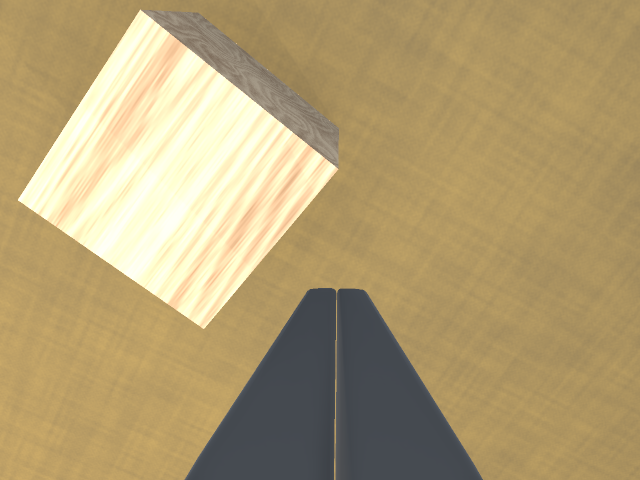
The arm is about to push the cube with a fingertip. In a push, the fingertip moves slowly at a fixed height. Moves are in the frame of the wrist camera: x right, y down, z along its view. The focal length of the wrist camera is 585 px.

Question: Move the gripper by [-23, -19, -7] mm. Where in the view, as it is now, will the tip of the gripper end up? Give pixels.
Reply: [225, 207]

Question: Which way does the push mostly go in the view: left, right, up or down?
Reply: left

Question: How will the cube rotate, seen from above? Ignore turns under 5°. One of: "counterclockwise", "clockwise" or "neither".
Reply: neither
